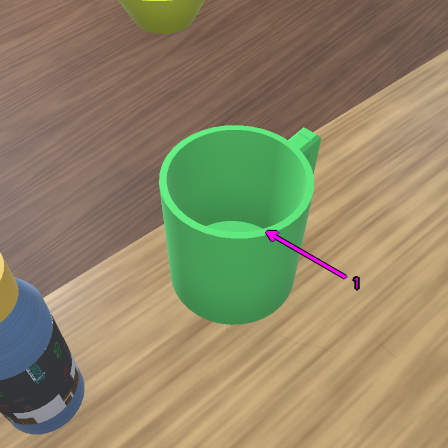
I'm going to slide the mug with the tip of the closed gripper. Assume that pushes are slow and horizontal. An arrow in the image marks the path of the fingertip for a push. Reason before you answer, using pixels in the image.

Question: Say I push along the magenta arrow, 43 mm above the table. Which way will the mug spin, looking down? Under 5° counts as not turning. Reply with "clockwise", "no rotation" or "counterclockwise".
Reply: Center of mass: (241, 227)
Path: (344, 276) to (267, 232)
Looking along the push, its line passes 1 mm left of the center of mass.
That leaves almost no lever to turn it.
Answer: no rotation
